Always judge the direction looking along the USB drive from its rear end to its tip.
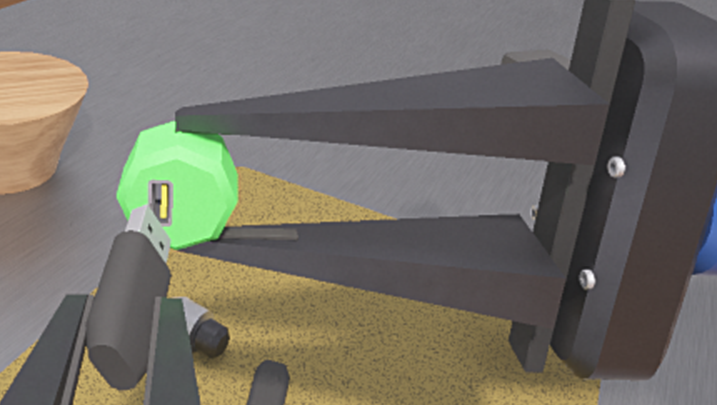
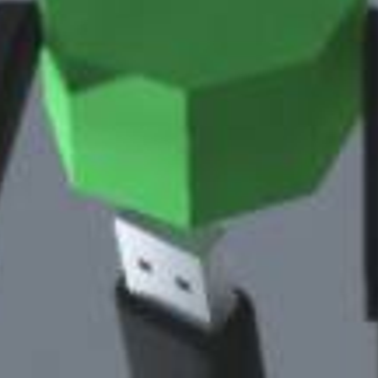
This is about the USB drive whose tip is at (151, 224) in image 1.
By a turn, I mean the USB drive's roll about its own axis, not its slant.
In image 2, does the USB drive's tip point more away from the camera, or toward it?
toward

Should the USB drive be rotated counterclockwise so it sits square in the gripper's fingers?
no
